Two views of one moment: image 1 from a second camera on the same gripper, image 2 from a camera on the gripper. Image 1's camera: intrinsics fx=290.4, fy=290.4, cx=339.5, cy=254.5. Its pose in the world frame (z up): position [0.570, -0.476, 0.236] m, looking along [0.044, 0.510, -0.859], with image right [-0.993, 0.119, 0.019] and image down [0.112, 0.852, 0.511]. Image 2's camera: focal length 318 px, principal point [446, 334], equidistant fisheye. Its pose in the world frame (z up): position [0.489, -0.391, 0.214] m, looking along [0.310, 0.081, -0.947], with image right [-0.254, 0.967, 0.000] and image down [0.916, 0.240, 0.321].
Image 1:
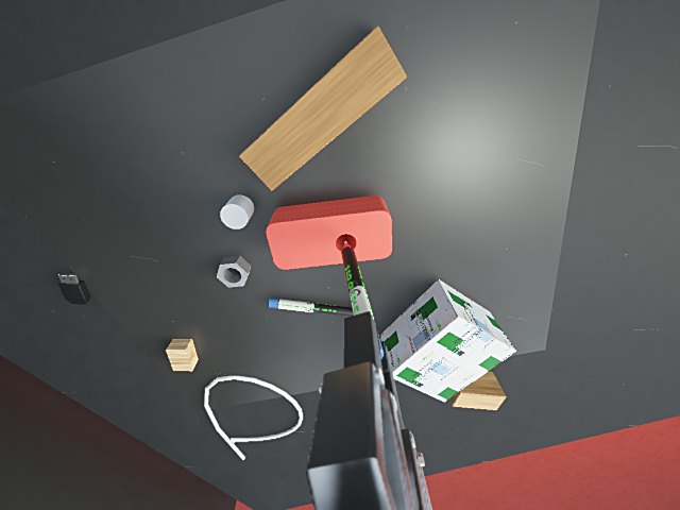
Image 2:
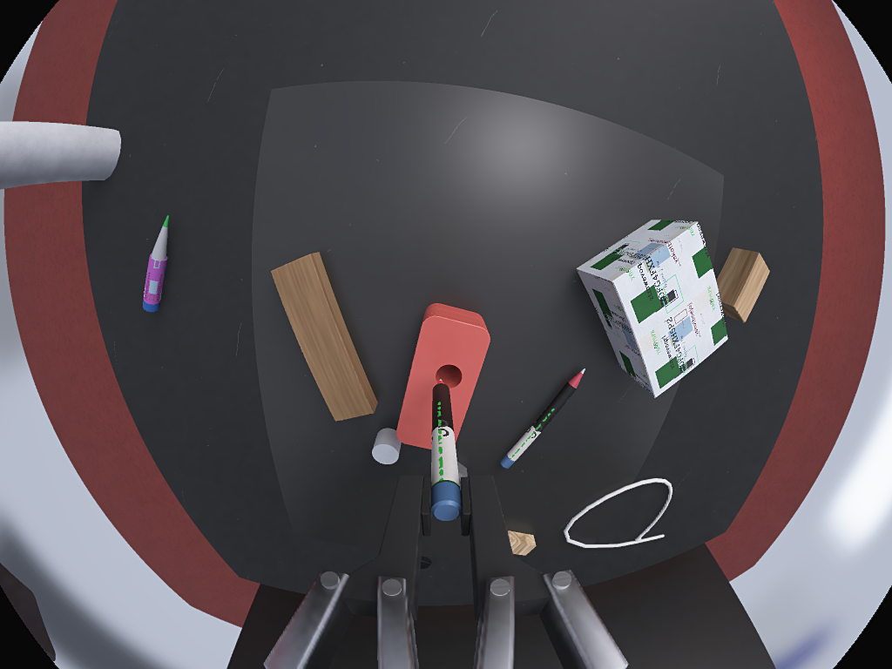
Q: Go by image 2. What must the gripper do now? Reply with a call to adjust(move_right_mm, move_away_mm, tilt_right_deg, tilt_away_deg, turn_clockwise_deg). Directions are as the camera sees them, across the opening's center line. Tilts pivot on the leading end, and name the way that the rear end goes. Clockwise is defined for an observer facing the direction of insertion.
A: adjust(5.1, 1.1, -2, 4, 0)
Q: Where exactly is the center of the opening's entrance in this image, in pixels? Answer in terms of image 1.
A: [346, 243]
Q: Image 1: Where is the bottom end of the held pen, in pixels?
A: [345, 241]
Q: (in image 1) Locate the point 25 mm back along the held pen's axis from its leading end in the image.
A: [349, 258]
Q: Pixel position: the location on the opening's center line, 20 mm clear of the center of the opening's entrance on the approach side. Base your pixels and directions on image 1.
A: [347, 256]
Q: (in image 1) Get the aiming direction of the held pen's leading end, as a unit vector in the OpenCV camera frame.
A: [-0.10, -0.51, 0.85]
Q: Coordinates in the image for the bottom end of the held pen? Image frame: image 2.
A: [440, 380]
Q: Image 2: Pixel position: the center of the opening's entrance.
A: [448, 376]
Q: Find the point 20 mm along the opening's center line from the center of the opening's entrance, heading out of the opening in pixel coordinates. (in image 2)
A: [449, 392]
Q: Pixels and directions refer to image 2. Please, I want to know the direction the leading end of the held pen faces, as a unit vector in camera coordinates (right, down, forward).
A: [-0.03, -0.25, 0.97]
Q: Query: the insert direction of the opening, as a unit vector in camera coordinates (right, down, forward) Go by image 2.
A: [0.00, -0.32, 0.95]
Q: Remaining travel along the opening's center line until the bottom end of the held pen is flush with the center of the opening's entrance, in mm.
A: 6.8 mm
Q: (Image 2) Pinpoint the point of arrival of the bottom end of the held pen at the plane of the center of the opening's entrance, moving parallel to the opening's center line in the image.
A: [440, 375]
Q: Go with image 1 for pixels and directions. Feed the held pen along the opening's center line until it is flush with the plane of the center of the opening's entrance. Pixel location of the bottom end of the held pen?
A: [345, 237]
